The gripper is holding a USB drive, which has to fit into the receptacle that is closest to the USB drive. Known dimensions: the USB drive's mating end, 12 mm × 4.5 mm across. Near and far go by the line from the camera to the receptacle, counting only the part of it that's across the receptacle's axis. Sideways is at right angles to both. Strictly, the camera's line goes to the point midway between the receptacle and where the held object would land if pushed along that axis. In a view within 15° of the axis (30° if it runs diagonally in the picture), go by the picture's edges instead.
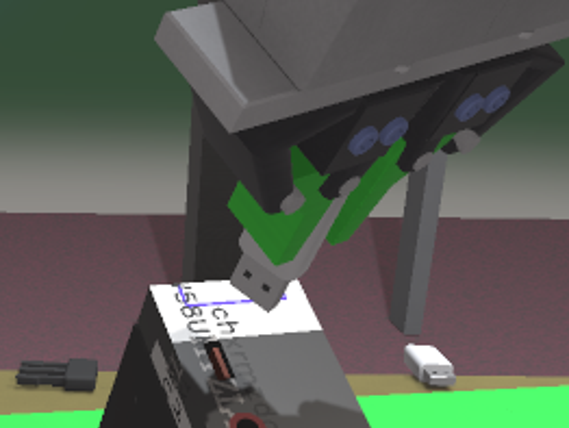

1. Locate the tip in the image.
(253, 294)

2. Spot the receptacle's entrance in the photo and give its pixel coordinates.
(218, 360)

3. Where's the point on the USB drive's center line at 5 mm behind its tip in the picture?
(260, 279)

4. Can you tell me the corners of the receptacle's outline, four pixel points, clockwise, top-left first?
(201, 342), (219, 340), (236, 378), (218, 380)

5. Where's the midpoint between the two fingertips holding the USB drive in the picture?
(288, 222)

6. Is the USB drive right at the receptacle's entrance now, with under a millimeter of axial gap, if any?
no

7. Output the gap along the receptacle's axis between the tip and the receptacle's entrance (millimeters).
21.4 mm

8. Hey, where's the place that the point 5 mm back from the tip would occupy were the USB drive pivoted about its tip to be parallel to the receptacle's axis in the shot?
(260, 279)

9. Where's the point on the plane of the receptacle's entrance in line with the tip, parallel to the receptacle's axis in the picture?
(225, 354)

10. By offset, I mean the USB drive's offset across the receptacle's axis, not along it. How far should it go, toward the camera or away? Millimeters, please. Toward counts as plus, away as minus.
+2.8 mm

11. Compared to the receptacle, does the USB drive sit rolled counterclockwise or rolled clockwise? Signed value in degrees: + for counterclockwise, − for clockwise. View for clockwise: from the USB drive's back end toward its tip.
34

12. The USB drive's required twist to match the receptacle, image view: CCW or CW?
CW

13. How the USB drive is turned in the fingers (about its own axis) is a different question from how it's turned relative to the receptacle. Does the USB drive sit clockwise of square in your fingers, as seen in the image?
No

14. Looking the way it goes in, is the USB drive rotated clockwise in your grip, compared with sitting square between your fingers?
No

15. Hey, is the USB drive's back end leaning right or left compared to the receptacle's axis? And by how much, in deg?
right, 2°
